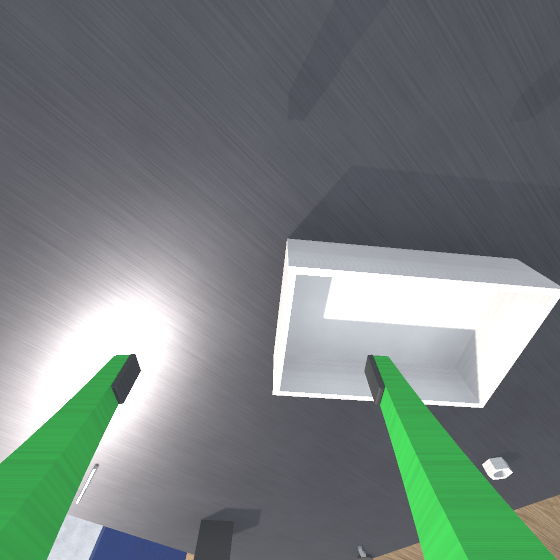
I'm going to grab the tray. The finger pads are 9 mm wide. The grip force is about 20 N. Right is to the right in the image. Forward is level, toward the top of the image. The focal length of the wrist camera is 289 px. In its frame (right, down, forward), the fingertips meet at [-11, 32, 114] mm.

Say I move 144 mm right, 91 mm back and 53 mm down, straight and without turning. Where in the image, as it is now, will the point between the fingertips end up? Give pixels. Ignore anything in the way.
[466, 398]

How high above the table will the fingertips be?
20 mm

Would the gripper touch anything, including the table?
Yes.
